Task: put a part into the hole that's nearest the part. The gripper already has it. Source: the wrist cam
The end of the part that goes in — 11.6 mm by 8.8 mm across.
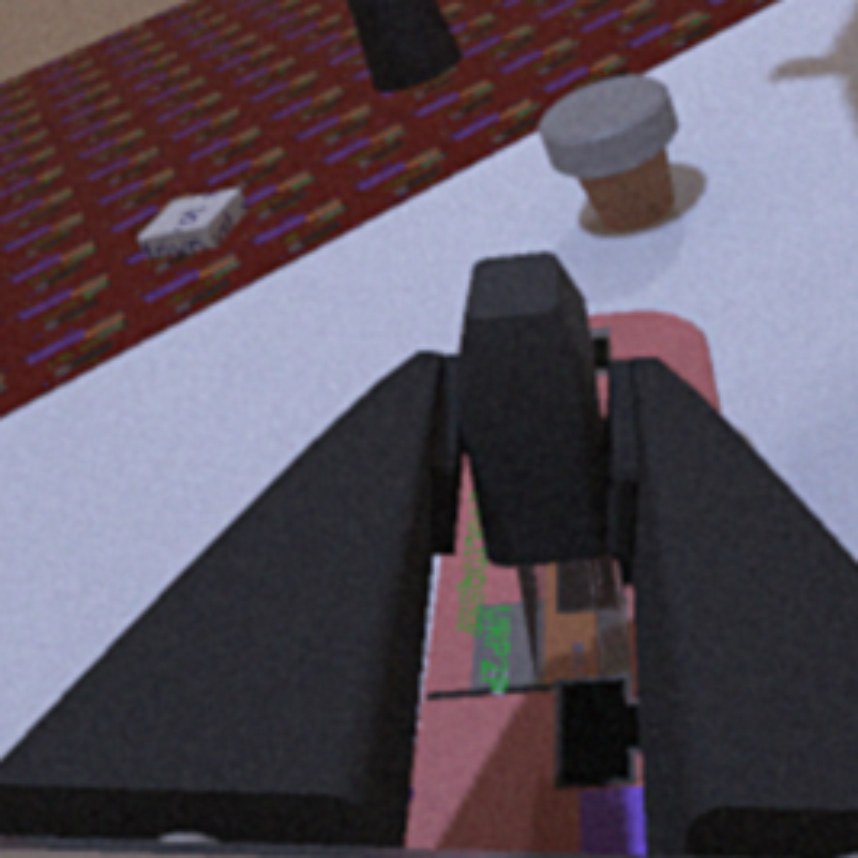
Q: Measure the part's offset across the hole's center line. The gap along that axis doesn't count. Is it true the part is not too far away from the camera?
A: No
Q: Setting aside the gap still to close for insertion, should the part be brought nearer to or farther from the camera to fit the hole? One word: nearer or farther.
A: nearer
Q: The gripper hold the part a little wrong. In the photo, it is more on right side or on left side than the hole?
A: Left side
